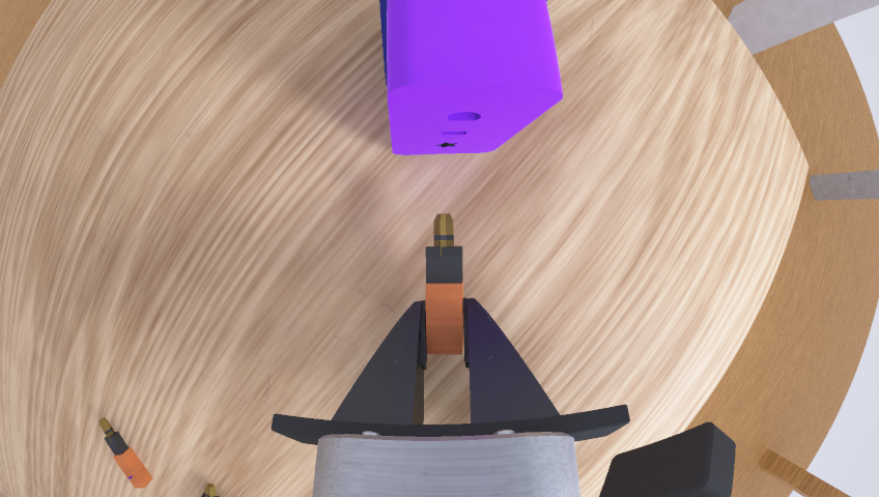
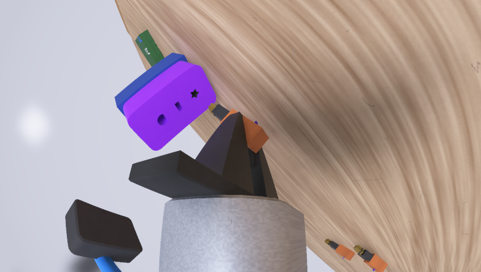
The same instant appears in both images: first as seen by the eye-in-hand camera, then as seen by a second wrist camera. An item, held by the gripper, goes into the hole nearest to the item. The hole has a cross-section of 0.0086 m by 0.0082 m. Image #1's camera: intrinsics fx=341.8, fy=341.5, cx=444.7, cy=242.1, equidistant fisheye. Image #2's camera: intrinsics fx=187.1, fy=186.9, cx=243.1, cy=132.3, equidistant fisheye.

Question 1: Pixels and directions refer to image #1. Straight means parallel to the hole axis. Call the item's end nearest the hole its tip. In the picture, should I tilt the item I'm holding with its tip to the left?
Yes
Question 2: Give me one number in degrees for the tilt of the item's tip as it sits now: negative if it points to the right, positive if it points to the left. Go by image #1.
-3°
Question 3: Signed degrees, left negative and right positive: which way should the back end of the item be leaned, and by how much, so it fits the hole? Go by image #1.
+3°
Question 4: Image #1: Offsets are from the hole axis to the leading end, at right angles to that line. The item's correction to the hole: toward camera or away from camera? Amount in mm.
Away from camera, 1.3 mm.
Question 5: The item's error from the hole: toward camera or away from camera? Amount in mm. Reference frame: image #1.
Toward camera, 1.3 mm.
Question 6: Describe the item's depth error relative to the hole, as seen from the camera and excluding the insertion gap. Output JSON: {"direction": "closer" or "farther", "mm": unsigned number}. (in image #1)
{"direction": "closer", "mm": 1.3}
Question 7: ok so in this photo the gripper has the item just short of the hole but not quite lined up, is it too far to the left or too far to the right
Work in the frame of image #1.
too far to the left
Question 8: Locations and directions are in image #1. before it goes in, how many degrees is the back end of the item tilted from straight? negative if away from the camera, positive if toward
+2°
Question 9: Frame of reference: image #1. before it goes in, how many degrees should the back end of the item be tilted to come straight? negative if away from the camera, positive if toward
-2°
